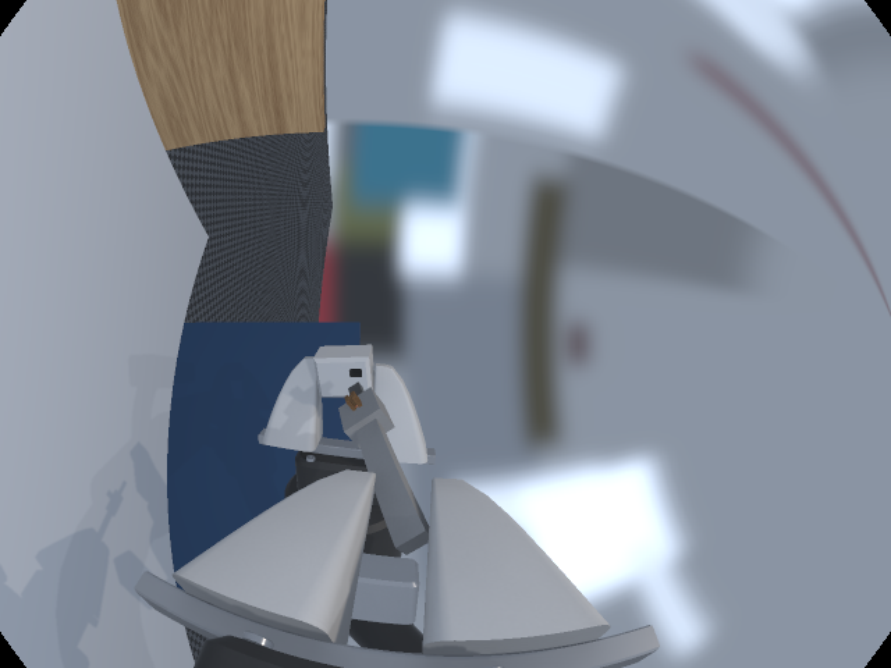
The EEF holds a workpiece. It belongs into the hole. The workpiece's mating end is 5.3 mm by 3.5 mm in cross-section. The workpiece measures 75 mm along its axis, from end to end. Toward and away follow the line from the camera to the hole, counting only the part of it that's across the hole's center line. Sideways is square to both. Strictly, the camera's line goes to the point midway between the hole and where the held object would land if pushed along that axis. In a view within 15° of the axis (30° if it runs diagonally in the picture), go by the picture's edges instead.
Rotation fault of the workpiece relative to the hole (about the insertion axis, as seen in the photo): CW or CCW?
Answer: CCW
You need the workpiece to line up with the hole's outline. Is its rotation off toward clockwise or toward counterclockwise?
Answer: It's off toward counterclockwise.
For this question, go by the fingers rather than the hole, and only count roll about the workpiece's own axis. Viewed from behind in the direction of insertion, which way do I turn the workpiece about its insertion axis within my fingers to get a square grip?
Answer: Clockwise
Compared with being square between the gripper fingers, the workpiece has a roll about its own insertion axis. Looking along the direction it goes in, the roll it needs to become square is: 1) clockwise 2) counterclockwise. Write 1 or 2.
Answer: 1
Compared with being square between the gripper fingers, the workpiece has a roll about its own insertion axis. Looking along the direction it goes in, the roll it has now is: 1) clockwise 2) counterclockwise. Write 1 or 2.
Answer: 2
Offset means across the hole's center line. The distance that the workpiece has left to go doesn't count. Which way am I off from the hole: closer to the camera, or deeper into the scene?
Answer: Closer to the camera.
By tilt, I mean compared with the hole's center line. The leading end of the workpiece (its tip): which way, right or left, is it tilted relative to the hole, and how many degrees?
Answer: Left, 16°
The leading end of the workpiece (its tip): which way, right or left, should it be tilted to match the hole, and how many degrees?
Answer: Right, 16°
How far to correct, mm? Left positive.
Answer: 1.6 mm
